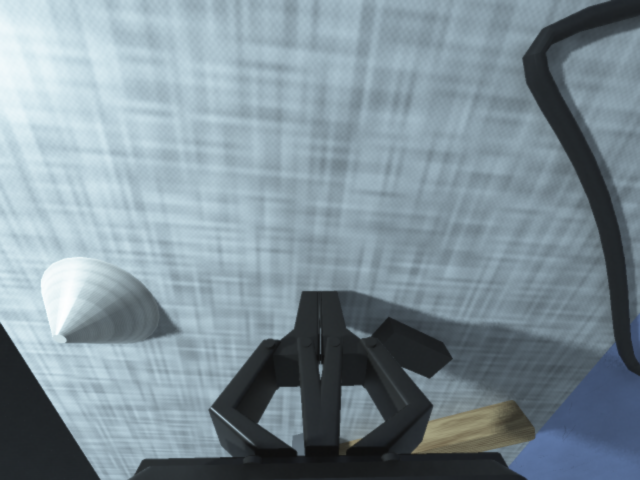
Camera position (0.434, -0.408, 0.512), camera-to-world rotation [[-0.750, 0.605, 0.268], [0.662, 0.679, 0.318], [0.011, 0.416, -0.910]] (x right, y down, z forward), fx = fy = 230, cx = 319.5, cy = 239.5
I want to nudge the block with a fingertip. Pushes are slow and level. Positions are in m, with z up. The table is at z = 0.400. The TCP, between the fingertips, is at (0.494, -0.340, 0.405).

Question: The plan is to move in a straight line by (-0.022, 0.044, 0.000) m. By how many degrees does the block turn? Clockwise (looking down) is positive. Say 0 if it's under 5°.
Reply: 12

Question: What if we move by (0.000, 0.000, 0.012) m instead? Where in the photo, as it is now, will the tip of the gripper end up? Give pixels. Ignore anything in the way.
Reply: (319, 320)
